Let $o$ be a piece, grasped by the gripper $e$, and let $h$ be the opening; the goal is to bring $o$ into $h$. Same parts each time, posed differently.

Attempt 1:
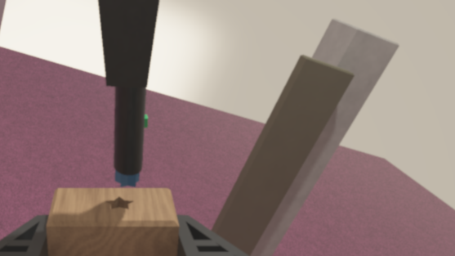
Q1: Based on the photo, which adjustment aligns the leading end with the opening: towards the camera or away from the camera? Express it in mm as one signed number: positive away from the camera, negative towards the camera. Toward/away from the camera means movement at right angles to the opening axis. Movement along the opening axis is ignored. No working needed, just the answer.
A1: -0.8
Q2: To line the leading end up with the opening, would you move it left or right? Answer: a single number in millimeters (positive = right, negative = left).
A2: -2.2
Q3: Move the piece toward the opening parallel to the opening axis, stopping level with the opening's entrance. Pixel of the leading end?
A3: (126, 202)

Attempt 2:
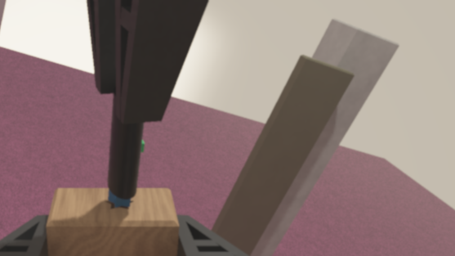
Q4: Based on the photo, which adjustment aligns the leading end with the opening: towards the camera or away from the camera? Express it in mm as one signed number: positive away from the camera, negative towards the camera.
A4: 0.3
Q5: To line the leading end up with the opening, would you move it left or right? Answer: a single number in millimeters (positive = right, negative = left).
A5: -0.3
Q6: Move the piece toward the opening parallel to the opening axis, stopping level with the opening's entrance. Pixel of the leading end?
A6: (120, 203)
